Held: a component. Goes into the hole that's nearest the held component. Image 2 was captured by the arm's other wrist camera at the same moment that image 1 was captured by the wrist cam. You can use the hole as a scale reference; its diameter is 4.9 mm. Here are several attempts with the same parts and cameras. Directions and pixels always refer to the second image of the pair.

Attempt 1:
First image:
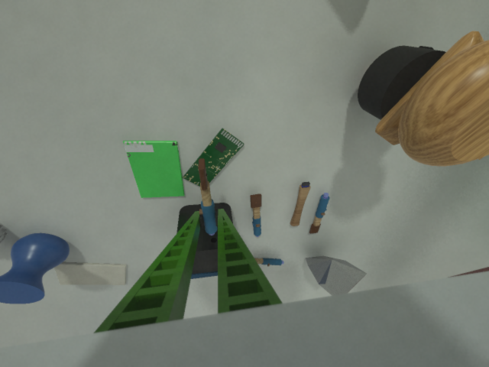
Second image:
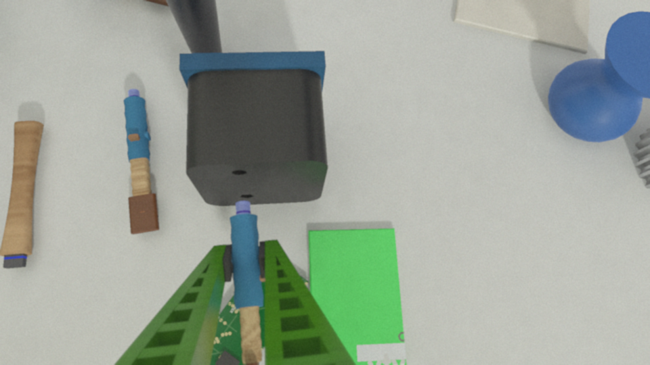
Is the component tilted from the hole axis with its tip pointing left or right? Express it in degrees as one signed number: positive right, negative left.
-2.4

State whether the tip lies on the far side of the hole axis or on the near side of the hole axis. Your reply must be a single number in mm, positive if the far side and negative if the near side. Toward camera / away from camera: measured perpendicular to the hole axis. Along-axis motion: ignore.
-1.1
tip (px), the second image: (242, 202)
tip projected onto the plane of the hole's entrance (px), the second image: (242, 171)
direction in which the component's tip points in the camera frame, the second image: [-0.11, -0.95, 0.30]

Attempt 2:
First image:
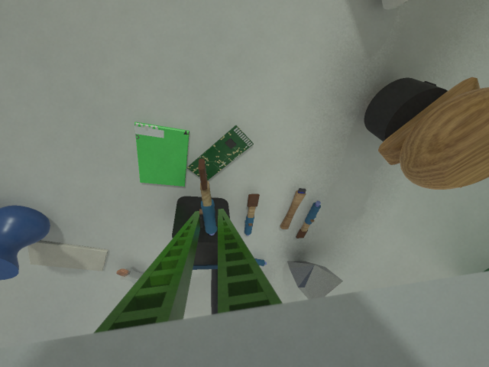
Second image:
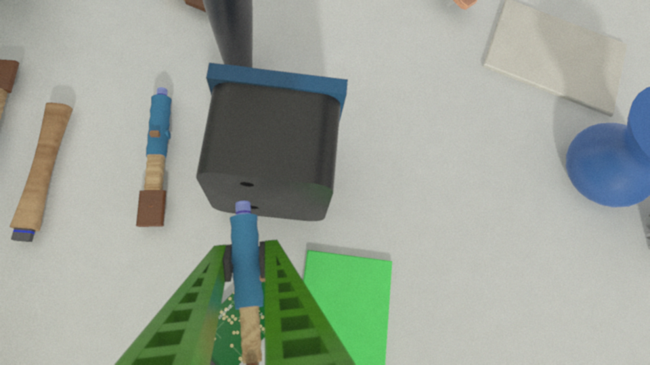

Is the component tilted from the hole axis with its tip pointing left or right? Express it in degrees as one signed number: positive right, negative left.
-11.6

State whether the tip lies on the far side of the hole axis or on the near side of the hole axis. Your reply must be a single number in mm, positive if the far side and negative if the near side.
-5.5
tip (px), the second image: (242, 202)
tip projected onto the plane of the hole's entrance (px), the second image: (246, 179)
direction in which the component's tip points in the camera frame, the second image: [-0.11, -0.95, 0.30]

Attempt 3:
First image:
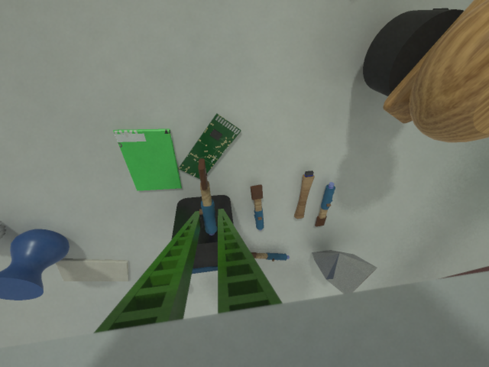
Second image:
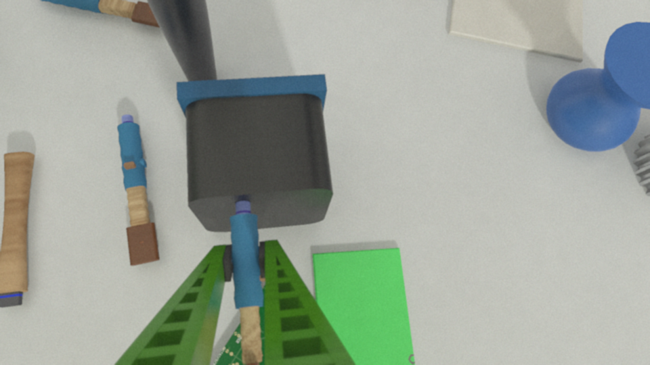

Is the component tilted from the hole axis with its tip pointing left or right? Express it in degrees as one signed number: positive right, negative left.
0.0

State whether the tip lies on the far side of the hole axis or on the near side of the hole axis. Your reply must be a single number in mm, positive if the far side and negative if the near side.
0.0
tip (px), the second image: (242, 202)
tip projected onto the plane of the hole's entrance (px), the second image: (242, 202)
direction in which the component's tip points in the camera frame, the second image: [-0.11, -0.95, 0.30]

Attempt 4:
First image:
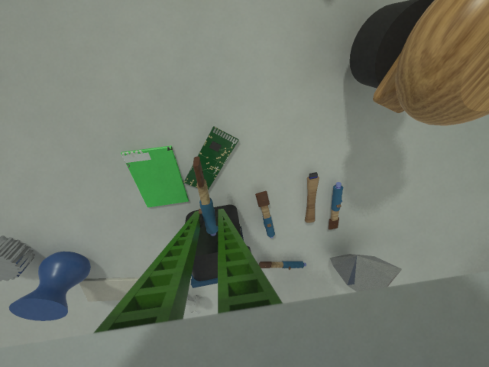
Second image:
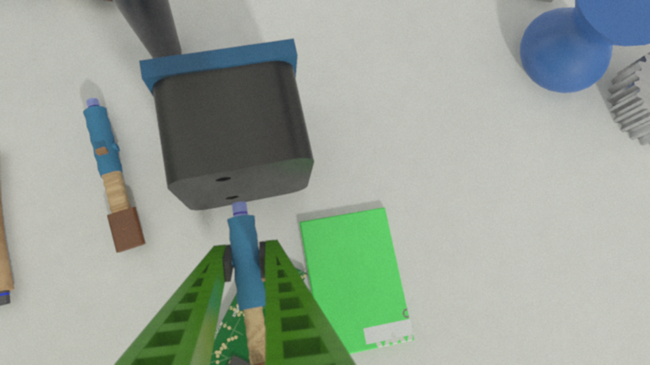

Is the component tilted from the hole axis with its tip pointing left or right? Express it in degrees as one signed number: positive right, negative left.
2.7

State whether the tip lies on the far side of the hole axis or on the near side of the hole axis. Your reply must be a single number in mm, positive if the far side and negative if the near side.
2.7
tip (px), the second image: (239, 203)
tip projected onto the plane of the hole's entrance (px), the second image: (234, 179)
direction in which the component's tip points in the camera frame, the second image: [-0.17, -0.96, 0.24]

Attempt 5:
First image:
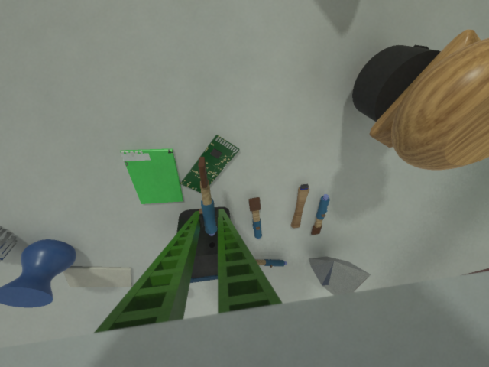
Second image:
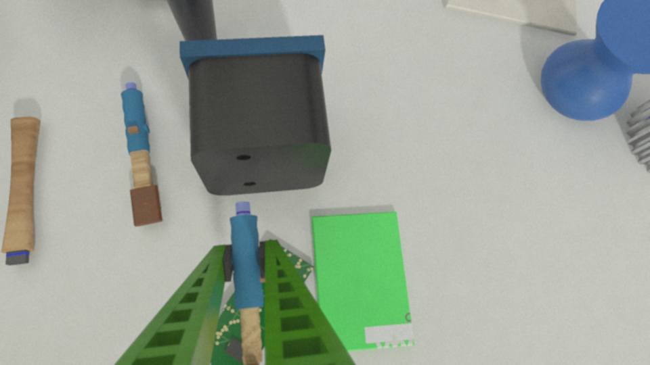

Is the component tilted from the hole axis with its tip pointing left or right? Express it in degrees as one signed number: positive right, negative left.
-0.2

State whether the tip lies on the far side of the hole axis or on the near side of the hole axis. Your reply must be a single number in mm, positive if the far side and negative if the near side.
-0.4
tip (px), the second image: (242, 202)
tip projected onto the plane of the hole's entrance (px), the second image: (239, 157)
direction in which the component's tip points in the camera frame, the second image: [-0.11, -0.96, 0.26]

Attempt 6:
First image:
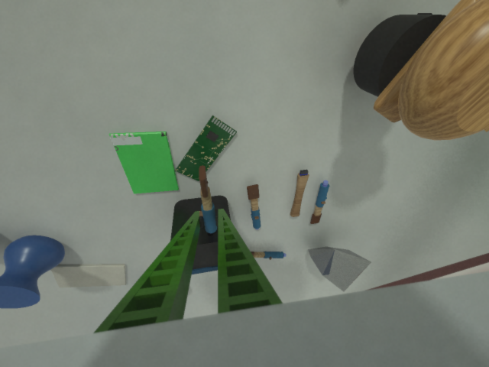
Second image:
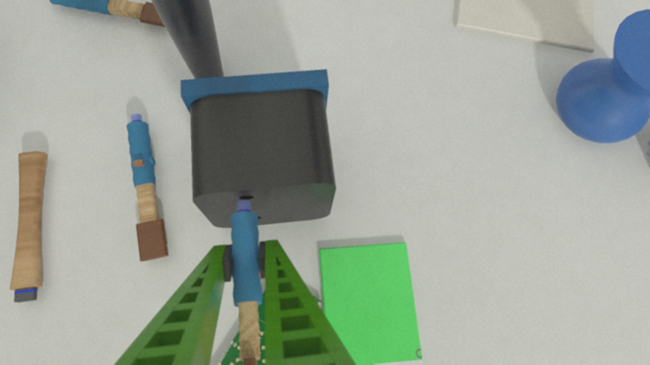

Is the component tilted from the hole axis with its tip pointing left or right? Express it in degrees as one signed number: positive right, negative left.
1.0

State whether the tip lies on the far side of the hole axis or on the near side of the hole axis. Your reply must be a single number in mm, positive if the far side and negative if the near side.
1.2
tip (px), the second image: (243, 203)
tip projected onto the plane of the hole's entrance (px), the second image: (243, 199)
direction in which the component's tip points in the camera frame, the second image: [-0.12, -0.89, 0.43]
